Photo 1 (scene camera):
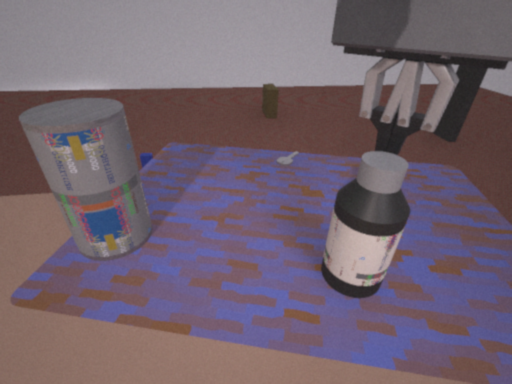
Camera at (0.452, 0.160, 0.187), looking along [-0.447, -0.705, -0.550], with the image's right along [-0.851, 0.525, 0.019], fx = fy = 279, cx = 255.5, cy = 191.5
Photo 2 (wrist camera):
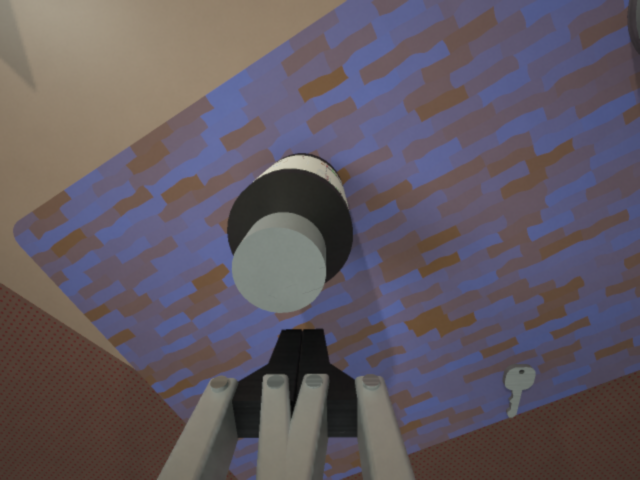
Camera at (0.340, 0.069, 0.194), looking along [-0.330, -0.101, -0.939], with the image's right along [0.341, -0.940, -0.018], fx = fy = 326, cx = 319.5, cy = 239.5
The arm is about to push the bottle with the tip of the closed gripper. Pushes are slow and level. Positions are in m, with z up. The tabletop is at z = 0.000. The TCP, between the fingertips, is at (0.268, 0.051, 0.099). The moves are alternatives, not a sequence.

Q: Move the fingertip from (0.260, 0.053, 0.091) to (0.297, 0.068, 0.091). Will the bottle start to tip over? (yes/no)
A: yes

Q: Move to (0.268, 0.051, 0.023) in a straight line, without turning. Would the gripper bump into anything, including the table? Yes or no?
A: Yes
